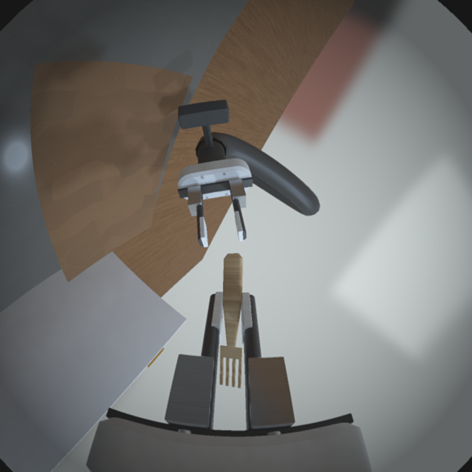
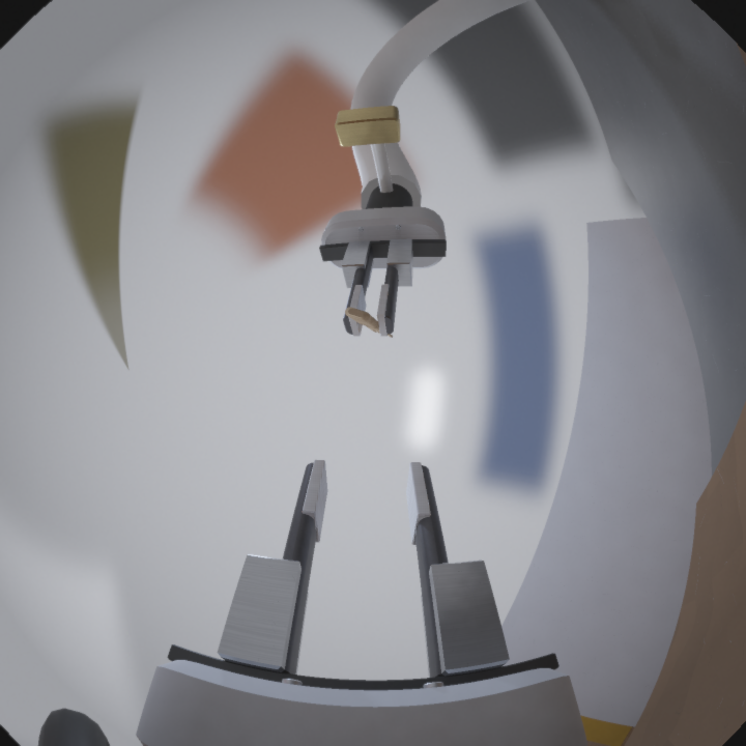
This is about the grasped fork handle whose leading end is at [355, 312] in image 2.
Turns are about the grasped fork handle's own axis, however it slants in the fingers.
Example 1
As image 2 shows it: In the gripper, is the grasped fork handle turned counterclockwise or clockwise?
Clockwise
